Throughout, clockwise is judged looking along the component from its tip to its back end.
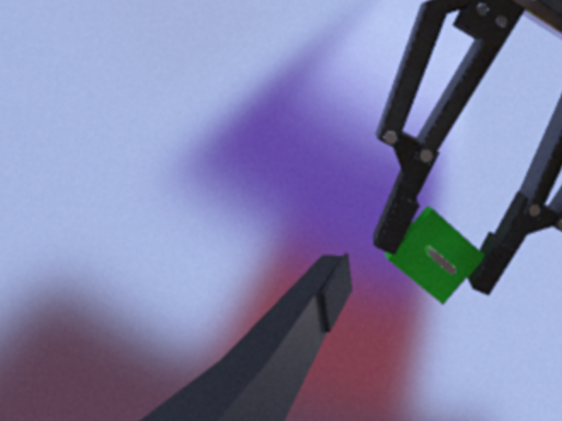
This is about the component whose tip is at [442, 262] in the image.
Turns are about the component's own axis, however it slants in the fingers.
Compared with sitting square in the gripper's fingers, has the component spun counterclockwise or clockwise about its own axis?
clockwise
